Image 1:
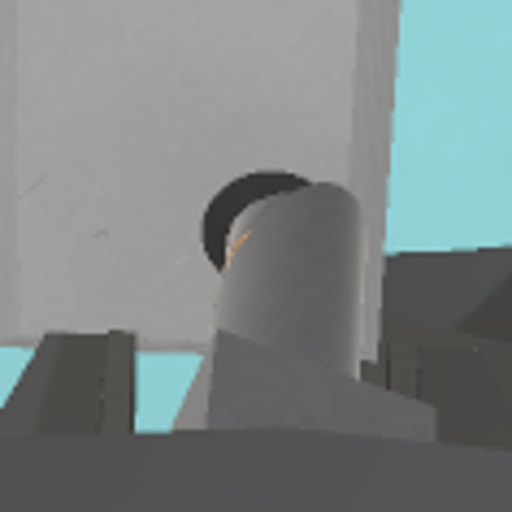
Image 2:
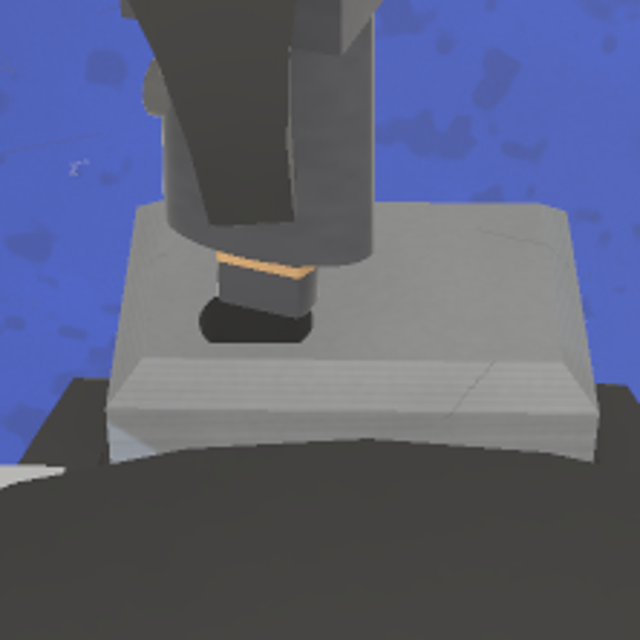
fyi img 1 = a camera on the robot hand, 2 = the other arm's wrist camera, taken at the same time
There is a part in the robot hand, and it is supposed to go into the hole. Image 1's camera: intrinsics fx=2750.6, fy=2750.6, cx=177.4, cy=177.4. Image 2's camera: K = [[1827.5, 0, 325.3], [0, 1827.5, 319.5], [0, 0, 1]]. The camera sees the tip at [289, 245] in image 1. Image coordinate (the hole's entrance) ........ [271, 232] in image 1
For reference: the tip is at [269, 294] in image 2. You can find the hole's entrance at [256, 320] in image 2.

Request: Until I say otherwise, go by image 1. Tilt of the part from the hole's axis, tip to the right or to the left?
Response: Right

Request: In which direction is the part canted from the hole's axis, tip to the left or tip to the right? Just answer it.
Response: Right

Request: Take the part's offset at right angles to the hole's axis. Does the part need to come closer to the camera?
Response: No.

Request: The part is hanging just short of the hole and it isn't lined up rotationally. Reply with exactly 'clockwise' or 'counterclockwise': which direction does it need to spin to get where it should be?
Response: counterclockwise

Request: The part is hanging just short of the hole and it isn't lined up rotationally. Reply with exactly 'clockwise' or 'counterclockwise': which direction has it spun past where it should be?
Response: clockwise
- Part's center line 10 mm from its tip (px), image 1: [282, 343]
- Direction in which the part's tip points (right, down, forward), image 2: [-0.01, 0.80, 0.60]
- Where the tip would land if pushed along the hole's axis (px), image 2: [269, 329]
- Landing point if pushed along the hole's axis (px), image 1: [289, 218]
